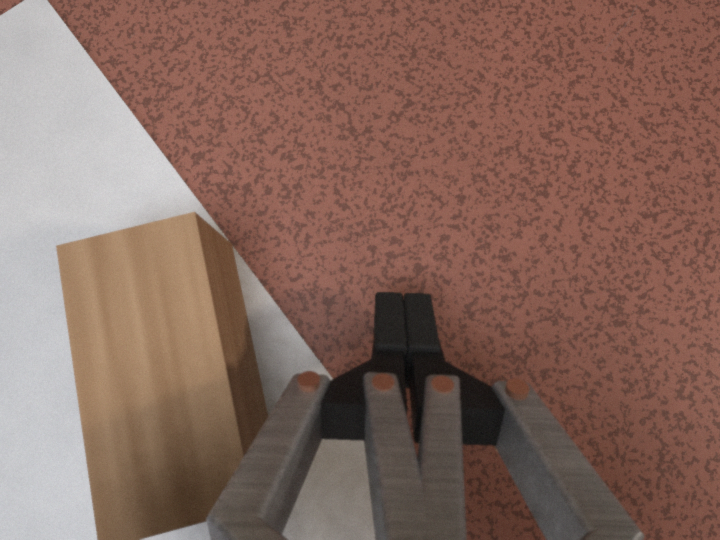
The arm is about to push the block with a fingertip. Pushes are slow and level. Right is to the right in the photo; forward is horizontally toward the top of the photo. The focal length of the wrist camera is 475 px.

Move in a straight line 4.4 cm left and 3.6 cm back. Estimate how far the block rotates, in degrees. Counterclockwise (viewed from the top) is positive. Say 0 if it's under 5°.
-36

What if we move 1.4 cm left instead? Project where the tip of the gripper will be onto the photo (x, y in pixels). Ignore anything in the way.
(351, 312)

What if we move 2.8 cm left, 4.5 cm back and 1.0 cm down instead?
(300, 477)
